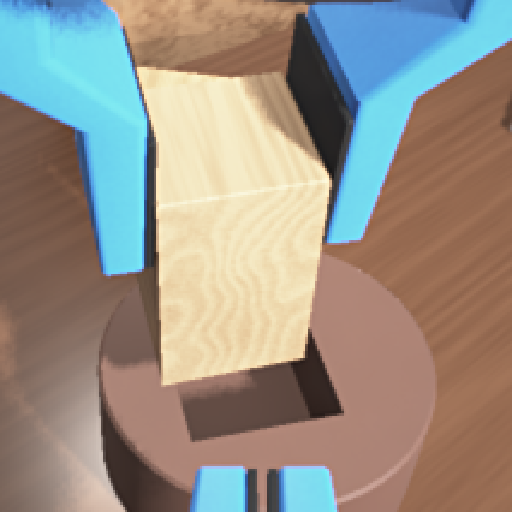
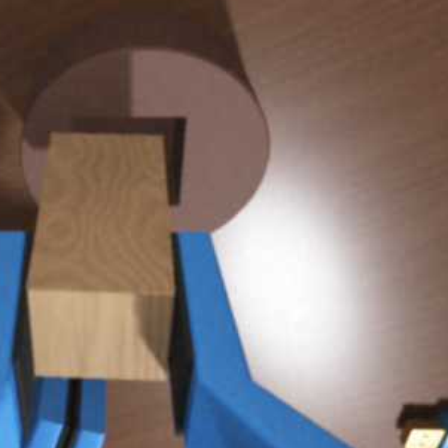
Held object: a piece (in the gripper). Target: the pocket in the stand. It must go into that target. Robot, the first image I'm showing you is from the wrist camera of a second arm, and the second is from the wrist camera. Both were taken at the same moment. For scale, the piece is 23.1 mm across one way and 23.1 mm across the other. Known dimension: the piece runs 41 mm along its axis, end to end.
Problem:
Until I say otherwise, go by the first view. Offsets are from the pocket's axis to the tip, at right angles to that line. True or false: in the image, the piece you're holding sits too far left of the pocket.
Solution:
True
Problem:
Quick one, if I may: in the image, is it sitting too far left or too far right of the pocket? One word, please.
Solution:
left
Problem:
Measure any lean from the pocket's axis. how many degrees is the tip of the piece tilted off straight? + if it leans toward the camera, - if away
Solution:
-3.8°
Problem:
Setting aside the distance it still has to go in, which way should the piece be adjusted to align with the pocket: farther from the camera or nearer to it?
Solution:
Nearer
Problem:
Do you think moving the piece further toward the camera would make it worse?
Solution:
No
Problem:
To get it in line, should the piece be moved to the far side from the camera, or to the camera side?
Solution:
To the camera side, 2.1 mm.
